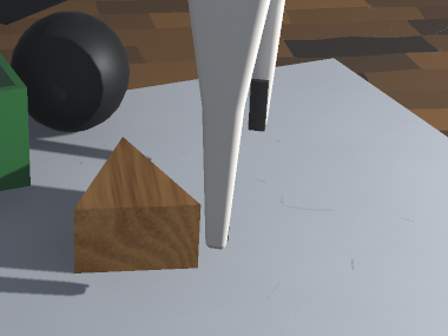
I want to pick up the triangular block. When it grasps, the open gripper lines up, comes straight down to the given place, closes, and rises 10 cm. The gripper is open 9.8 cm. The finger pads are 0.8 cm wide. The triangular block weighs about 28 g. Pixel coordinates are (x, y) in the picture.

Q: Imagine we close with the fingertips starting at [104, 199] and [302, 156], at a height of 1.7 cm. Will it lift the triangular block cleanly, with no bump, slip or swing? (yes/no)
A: no
